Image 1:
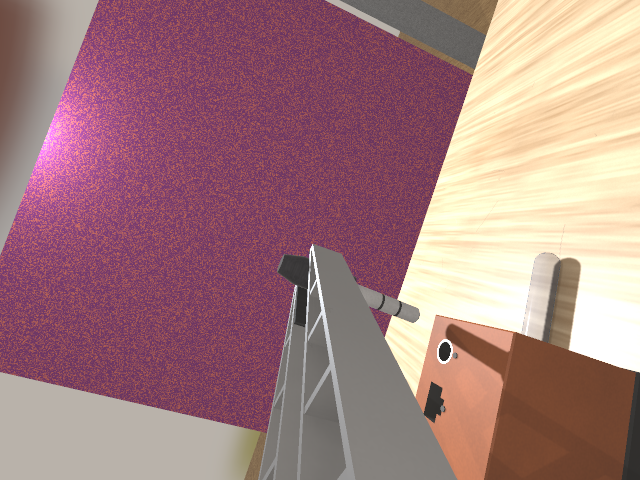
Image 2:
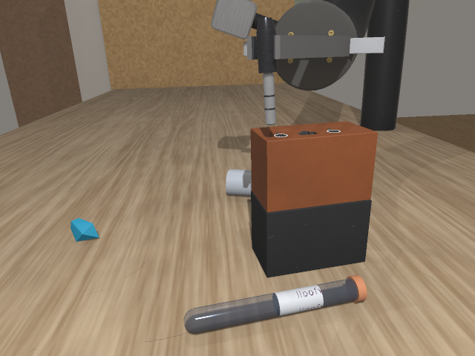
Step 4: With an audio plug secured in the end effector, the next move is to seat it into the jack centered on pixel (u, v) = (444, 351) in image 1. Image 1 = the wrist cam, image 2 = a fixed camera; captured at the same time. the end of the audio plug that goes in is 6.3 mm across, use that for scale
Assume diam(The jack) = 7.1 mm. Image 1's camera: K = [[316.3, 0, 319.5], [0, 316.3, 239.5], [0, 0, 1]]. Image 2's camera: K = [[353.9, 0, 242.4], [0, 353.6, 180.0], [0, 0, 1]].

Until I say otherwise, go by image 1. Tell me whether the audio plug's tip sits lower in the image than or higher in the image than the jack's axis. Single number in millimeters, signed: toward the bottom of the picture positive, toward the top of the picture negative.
-9.5

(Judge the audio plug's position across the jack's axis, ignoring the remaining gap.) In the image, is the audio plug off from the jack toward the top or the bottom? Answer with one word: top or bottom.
top

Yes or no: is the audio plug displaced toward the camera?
No

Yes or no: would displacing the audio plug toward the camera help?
Yes

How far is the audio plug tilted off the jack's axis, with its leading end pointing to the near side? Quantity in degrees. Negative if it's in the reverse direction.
-1

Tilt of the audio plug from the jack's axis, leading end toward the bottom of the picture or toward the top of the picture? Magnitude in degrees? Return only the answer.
down, 3 degrees
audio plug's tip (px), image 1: (416, 316)
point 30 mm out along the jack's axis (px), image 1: (372, 328)
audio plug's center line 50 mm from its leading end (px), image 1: (301, 271)
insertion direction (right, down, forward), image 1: [0.93, 0.33, 0.18]
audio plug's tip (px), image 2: (270, 124)
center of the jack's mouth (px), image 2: (280, 135)
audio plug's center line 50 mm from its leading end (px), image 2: (266, 34)
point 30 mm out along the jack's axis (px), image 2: (281, 87)
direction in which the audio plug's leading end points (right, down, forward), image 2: [0.08, 0.94, 0.33]
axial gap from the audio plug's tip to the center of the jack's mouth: 9.4 mm
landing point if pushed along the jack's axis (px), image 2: (270, 139)
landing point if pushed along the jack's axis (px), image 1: (436, 322)
